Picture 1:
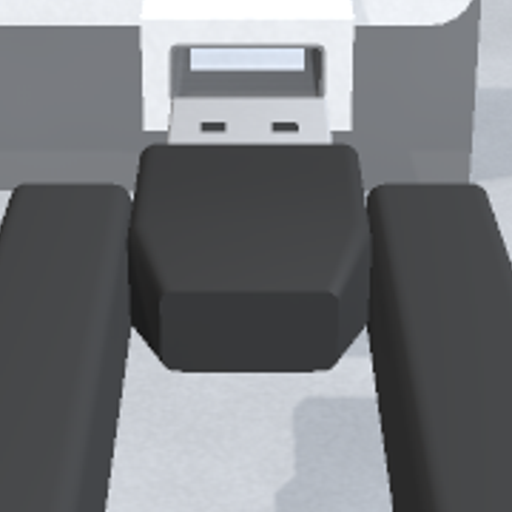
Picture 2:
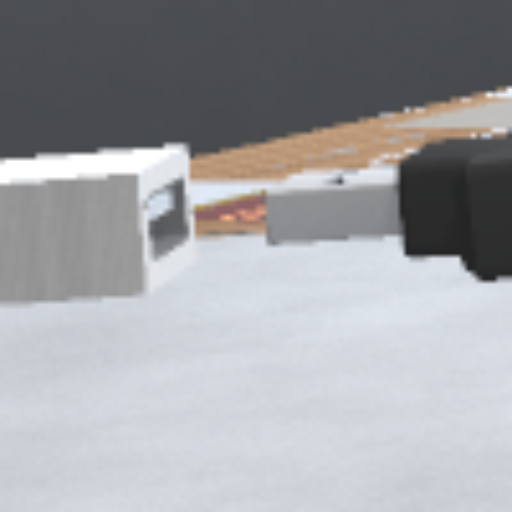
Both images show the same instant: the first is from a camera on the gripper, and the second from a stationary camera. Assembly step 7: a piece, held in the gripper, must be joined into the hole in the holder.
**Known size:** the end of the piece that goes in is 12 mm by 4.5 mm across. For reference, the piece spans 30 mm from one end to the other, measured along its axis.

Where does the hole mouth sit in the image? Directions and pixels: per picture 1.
[247, 75]

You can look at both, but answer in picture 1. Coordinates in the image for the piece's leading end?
[249, 122]

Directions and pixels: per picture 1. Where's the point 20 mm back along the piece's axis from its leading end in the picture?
[249, 248]

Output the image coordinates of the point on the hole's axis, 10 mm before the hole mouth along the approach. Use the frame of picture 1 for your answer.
[247, 123]

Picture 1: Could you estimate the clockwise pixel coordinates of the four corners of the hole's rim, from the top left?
[173, 48], [321, 48], [320, 101], [174, 101]

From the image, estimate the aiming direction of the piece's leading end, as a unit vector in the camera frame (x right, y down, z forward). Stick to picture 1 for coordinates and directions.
[0.00, -0.36, 0.93]

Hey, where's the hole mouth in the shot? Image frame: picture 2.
[167, 218]

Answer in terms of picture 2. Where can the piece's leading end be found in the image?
[279, 208]

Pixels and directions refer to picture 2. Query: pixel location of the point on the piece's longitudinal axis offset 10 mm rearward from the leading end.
[392, 200]

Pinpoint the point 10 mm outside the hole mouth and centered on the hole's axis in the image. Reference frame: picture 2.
[280, 209]

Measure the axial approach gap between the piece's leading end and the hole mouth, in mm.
10

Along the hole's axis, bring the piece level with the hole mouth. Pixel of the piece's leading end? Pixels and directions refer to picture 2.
[168, 217]

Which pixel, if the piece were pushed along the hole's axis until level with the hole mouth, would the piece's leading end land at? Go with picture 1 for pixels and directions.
[249, 74]

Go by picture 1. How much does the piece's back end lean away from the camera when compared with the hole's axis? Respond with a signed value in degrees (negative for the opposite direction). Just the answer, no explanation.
0

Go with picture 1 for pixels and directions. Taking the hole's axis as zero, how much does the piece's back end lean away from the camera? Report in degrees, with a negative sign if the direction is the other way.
0
